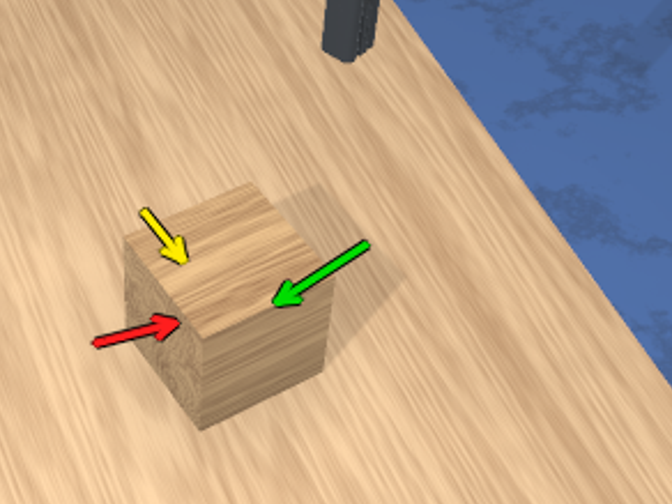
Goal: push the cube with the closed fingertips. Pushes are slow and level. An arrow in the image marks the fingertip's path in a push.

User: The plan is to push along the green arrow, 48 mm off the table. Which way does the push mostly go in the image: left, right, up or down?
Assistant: left

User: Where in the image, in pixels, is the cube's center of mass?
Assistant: [225, 306]

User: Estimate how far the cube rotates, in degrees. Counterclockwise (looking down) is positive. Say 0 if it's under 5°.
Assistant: -25
